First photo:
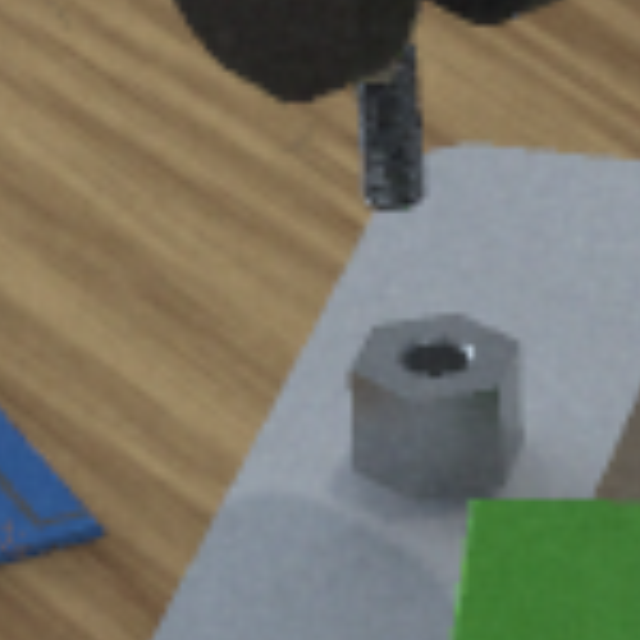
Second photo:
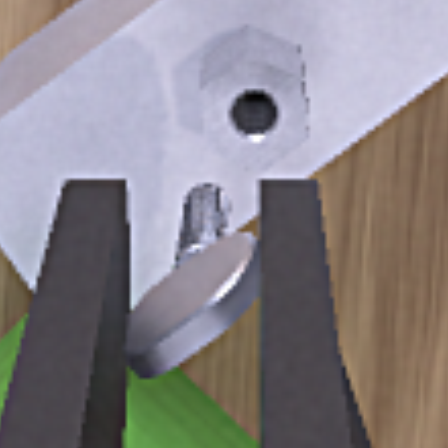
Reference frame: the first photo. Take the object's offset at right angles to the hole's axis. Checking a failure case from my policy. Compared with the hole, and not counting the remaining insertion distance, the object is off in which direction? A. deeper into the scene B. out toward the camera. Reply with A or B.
B
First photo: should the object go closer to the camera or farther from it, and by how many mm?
farther from the camera, 4 mm
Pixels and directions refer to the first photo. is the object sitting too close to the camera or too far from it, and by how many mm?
too close to the camera, 4 mm
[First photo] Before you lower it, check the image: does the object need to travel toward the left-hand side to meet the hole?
No
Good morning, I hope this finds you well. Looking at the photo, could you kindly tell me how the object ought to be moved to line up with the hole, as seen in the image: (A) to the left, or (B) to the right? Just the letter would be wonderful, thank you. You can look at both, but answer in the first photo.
B
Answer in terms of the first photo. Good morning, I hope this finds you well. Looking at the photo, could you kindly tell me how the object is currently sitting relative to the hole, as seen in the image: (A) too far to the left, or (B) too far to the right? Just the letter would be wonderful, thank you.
A
